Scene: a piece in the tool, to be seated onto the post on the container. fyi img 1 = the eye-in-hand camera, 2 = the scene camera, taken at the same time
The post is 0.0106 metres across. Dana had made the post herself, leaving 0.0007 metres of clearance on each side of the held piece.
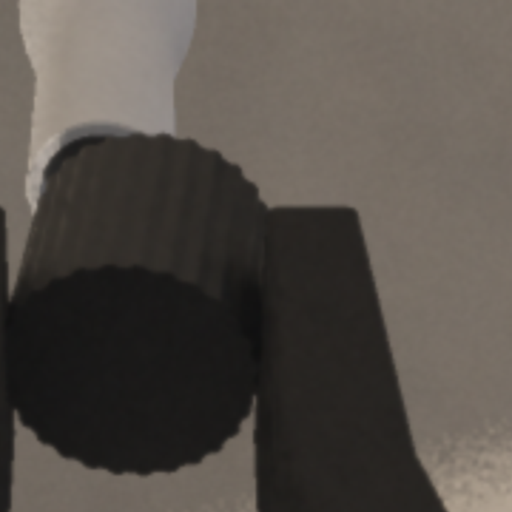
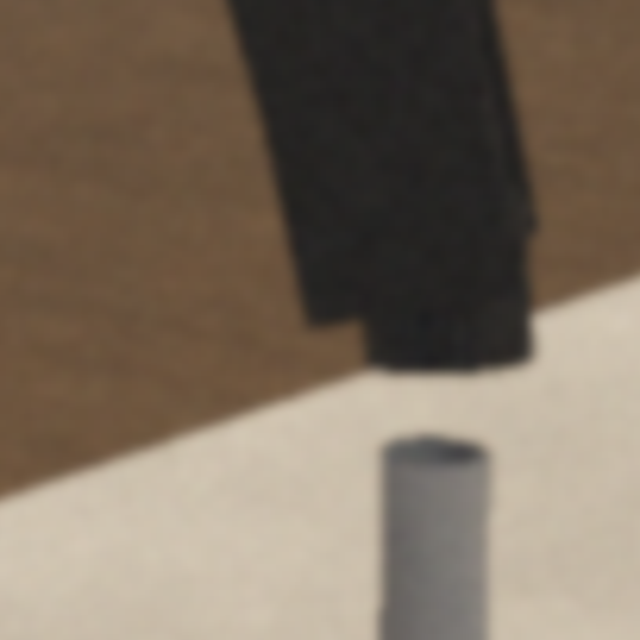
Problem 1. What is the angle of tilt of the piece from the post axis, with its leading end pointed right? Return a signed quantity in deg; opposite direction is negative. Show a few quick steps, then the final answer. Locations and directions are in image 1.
Leading end at [153, 237]
10 mm back along its center line: [136, 322]
If it were straight, that would be at [153, 312]
The difference has a component of 16.7 px left
At about 15.79 px/mm, that's 16.7 / 15.79 = 1.1 mm
Its back end leans asin(1.1 / 10) = 6° that way, so its leading end points right
Answer: 6
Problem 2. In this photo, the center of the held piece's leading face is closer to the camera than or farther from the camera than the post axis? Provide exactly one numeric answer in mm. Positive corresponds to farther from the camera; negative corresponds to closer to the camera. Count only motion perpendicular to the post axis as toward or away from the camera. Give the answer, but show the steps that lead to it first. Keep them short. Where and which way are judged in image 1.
Image 1: leading end at [153, 237], post at [101, 190]
Image 2: leading end at [450, 362], post at [435, 449]
Let g be the gap along the axis, d the offset away from image 1's camera, and s the offset to the right in image 1
s ≈ 3.6 mm
In image 1 it looks 3.0 mm out along the axis: 0.46 g + 0.89 d - 0.02 s = 3.0
In image 2 it looks 8.1 mm out along the axis: 0.96 g + 0.02 d - 0.28 s = 8.1
Solving: g = 9.5 mm, d = -1.5 mm
Answer: -1.5
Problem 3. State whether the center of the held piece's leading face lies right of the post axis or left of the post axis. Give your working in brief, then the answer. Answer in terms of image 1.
Leading end at [153, 237], post at [101, 190]
Gap along the axis ≈ 9.5 mm
Pushed straight on, it lands at [153, 172]
Its miss has a component of 51.7 px right
Scale that way ≈ 14.22 px/mm
Offset = 51.7 / 14.22 = 3.6 mm
Answer: right
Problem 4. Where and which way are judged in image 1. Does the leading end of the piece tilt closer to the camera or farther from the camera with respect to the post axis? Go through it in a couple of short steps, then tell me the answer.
Leading end at [153, 237]
10 mm back along its center line: [136, 322]
If it were straight, that would be at [153, 312]
The difference has a component of 11.2 px farther from the camera
At about 13.64 px/mm, that's 11.2 / 13.64 = 0.8 mm
Its back end leans asin(0.8 / 10) = 5° that way, so its leading end points closer to the camera
Answer: closer
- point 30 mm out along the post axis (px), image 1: [93, 420]
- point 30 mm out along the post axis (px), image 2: [439, 138]
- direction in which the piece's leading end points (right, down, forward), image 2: [0.06, 1.00, -0.02]
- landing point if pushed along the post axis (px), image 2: [448, 461]
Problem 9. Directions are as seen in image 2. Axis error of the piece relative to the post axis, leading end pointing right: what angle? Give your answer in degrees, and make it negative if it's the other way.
4
